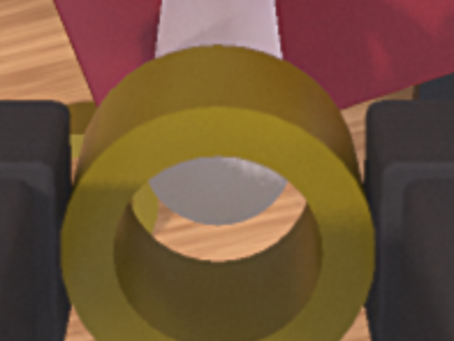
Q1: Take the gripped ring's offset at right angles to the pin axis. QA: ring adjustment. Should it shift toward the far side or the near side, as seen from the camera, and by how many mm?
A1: Near side, 2 mm

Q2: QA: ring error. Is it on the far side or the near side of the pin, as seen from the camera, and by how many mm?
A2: Far side, 2 mm
